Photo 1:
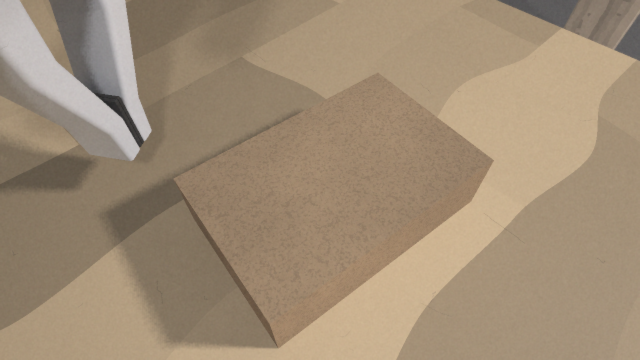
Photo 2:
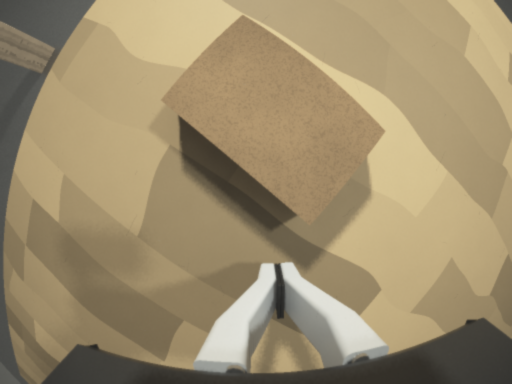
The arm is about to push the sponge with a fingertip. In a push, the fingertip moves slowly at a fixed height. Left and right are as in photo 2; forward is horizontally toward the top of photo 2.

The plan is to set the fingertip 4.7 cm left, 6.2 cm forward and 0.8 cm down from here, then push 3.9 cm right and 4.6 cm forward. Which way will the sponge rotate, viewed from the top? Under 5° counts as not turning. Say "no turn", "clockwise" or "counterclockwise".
clockwise
